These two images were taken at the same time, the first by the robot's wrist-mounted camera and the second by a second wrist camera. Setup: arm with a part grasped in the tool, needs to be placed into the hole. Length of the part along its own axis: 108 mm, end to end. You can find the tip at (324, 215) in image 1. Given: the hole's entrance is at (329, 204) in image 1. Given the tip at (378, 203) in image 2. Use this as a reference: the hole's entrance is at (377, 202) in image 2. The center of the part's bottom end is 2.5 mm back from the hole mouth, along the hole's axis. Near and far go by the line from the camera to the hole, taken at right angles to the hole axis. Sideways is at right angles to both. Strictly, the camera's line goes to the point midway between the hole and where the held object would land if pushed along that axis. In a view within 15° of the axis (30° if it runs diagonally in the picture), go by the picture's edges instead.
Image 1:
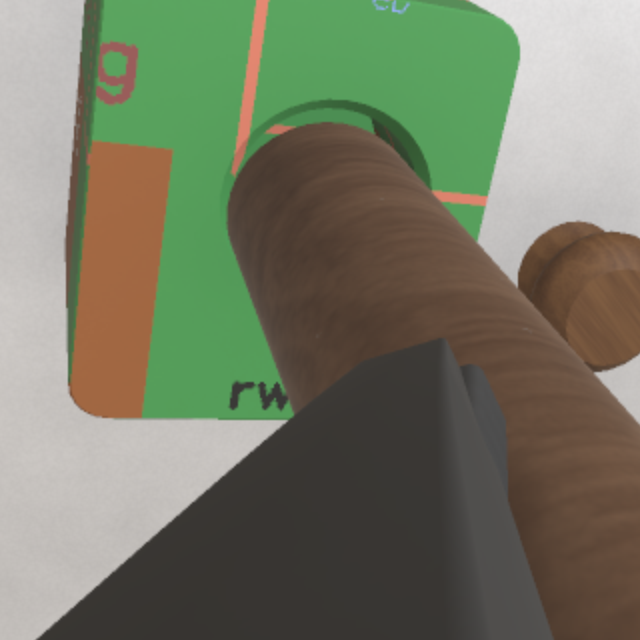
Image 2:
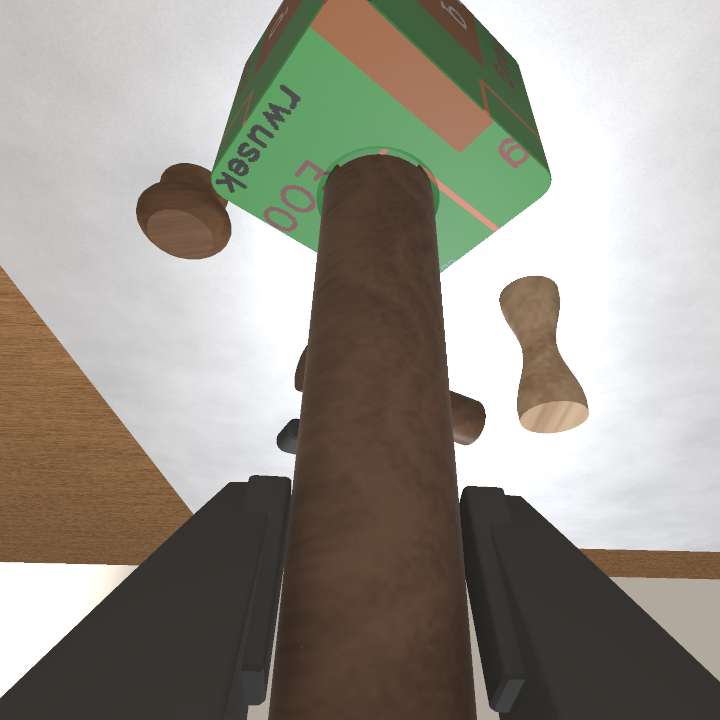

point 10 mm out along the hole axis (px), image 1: (345, 229)
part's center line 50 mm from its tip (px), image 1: (428, 386)
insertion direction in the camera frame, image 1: [-0.35, -0.42, 0.84]
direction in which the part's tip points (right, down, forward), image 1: [-0.35, -0.42, 0.84]
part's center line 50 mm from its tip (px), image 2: (376, 368)
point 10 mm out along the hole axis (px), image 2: (377, 228)
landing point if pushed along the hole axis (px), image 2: (378, 197)
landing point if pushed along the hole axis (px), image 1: (320, 209)

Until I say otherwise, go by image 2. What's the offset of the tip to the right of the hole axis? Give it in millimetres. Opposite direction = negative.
+0.1

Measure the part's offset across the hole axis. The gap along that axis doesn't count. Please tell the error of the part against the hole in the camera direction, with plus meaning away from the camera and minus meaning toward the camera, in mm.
-1.4 mm

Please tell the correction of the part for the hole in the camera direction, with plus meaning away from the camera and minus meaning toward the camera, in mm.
+1.4 mm
